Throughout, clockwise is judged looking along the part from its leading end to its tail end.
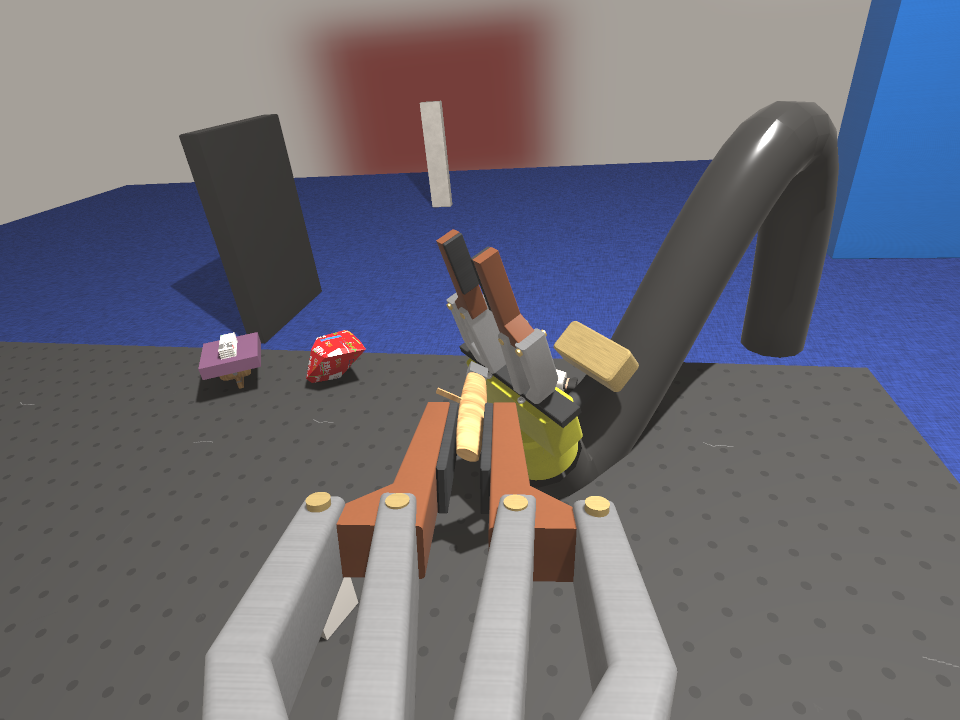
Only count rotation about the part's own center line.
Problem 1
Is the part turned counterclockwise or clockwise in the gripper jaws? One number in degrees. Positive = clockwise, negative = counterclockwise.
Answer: -25
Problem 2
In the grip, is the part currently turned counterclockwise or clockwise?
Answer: counterclockwise
